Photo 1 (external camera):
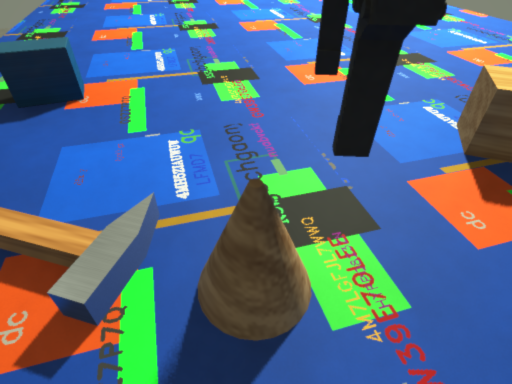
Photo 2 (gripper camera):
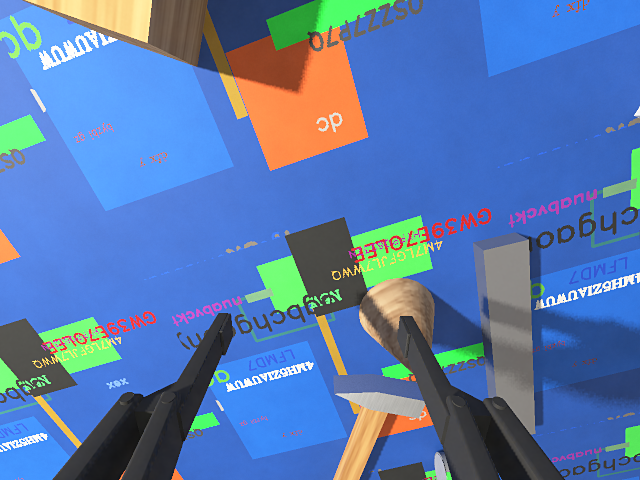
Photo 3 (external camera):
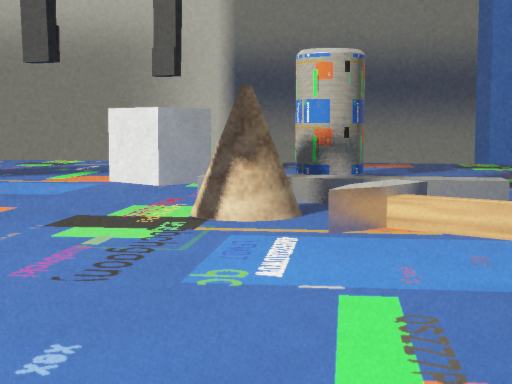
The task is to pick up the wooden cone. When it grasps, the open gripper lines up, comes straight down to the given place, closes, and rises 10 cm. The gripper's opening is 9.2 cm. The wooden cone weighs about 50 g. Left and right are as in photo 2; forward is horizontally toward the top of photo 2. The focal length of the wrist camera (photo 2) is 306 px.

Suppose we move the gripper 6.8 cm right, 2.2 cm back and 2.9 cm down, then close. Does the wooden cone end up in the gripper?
No.
